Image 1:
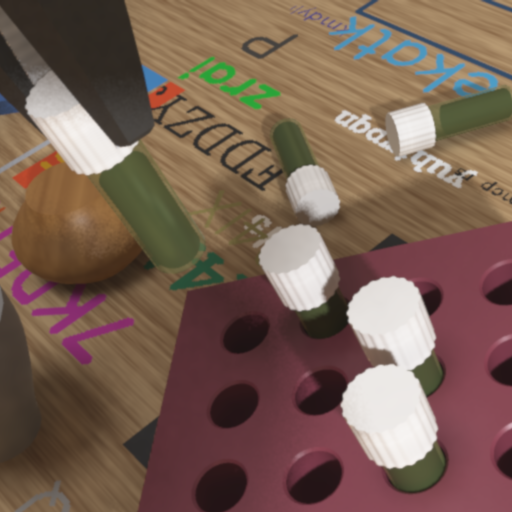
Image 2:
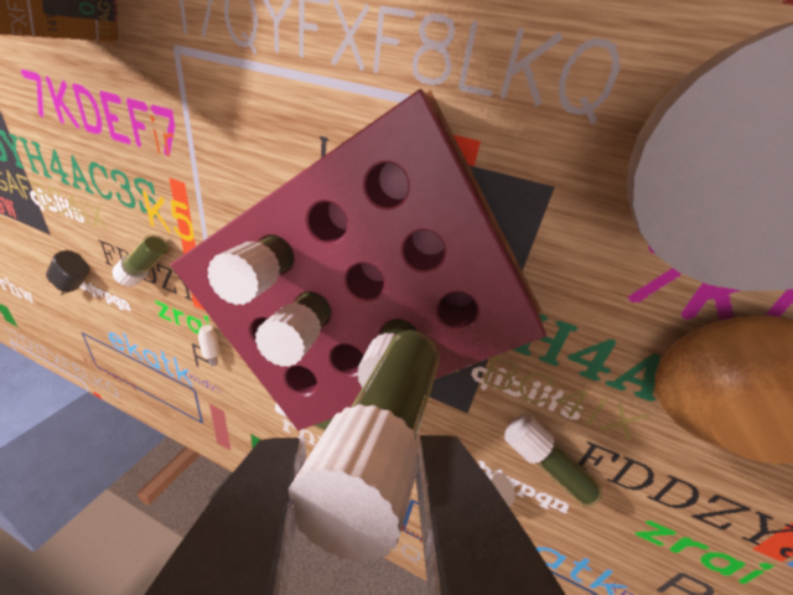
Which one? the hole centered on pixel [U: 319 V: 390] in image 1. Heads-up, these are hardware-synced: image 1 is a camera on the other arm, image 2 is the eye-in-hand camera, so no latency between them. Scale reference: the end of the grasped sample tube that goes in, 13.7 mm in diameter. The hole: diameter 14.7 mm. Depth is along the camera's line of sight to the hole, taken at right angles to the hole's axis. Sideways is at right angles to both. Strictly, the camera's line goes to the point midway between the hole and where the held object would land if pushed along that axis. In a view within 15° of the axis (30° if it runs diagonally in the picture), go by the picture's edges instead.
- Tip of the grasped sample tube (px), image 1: [181, 253]
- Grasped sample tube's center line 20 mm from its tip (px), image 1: [140, 195]
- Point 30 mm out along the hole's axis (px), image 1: [275, 318]
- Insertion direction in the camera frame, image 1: [0.36, 0.57, 0.74]
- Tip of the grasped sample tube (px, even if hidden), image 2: [414, 352]
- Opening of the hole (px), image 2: [364, 282]
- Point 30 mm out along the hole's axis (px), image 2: [337, 316]
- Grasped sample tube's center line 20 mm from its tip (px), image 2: [394, 397]
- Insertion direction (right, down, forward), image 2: [0.19, -0.38, 0.90]
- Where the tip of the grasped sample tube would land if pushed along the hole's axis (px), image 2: [431, 291]
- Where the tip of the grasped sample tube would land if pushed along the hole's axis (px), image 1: [254, 359]
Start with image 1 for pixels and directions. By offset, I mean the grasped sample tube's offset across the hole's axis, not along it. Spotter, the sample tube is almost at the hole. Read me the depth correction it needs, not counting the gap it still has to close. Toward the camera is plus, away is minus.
+23.3 mm
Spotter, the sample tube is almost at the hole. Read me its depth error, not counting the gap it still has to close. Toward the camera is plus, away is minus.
-23.3 mm
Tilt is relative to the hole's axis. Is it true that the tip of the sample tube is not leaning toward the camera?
Yes
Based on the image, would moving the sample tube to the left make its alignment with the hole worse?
Yes
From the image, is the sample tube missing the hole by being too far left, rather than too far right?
Yes
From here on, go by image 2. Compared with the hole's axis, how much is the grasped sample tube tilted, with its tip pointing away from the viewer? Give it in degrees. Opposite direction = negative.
0
